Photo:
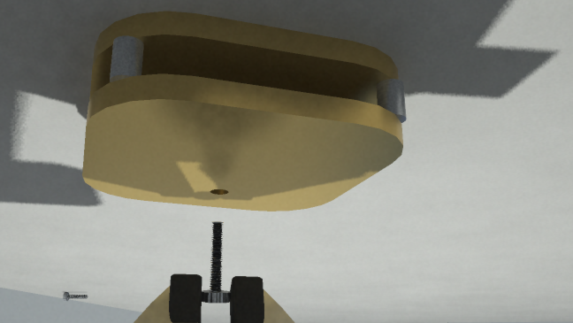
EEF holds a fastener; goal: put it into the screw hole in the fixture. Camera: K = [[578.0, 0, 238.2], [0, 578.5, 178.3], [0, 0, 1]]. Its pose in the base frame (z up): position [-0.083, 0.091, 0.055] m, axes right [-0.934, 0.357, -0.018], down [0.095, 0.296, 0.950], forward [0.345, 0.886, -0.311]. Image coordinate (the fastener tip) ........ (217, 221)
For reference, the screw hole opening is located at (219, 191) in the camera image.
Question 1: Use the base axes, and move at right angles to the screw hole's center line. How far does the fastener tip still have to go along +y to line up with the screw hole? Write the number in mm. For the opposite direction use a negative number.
-3.5

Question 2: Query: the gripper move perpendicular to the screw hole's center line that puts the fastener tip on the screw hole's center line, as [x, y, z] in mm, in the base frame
[-1.7, -3.5, 0.0]

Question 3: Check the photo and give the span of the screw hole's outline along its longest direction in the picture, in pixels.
18

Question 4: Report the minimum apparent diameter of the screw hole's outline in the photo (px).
5

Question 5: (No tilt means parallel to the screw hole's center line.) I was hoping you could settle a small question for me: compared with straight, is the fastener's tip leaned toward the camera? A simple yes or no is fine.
Yes

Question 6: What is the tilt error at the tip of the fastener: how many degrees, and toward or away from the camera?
13° toward the camera

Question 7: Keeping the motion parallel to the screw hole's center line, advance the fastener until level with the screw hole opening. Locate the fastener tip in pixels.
(218, 196)

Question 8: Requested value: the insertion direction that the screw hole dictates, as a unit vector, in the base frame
[0.00, 0.00, -1.00]

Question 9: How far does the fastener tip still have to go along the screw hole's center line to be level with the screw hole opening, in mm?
6.3 mm

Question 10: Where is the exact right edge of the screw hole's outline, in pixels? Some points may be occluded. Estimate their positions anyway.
(228, 192)

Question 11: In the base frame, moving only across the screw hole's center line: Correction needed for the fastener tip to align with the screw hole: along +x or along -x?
-x

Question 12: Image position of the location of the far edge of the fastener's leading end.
(217, 221)

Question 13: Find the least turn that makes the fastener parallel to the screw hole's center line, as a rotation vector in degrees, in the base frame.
[12, -5, 0]

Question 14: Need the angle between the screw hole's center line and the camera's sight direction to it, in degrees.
73

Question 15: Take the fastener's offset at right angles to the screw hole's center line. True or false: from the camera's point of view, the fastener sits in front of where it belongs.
False
